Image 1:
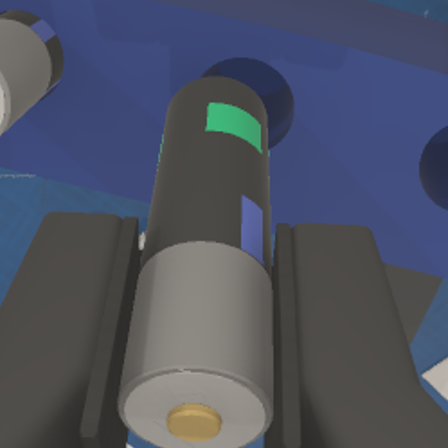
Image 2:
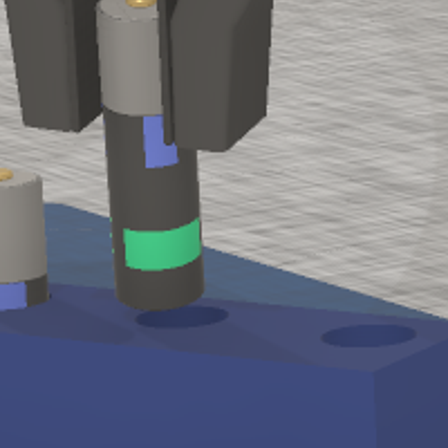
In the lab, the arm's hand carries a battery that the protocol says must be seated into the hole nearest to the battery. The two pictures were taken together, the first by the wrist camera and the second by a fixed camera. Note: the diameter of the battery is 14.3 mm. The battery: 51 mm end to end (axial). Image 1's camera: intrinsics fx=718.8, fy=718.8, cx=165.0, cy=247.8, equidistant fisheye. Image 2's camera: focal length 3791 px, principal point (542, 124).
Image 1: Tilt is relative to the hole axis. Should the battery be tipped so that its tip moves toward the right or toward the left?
Its tip should move toward the right.

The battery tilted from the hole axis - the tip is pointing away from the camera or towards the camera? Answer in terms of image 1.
towards

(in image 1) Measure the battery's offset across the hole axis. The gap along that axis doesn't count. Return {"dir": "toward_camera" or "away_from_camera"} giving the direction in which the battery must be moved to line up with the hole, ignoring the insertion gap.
{"dir": "toward_camera"}
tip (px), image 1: (216, 118)
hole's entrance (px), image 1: (242, 107)
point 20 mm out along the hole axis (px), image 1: (227, 159)
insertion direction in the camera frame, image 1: [0.19, -0.49, 0.85]
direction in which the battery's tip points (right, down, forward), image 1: [0.09, -0.67, 0.73]
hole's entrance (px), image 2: (181, 317)
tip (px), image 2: (160, 292)
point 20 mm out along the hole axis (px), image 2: (175, 194)
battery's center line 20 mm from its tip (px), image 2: (153, 178)
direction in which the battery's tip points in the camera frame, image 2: [0.02, 0.91, 0.40]
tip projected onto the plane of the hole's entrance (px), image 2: (161, 317)
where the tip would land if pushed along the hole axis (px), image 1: (220, 109)
